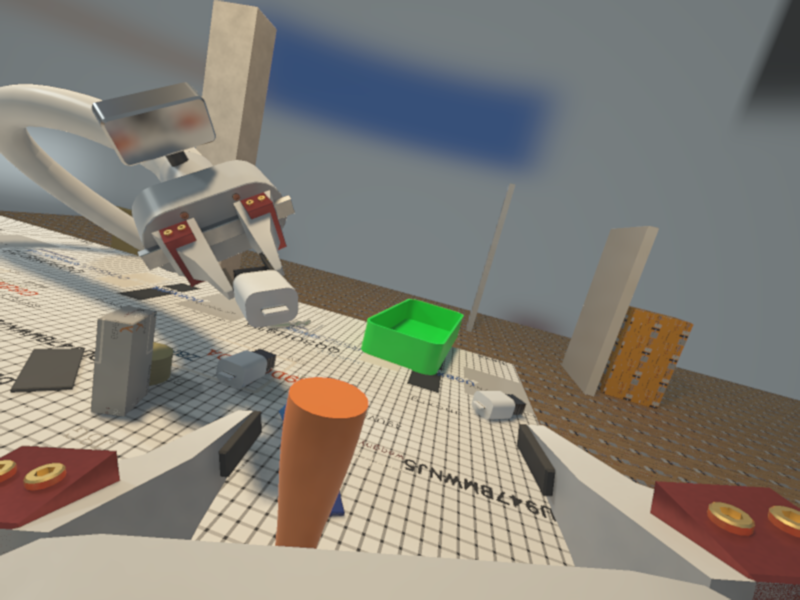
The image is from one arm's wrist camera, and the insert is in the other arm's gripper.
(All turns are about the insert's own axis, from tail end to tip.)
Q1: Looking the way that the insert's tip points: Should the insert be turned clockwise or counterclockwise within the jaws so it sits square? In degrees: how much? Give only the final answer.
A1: 18° clockwise

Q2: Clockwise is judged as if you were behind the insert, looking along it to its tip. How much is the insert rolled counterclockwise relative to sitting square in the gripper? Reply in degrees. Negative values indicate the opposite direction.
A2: 18
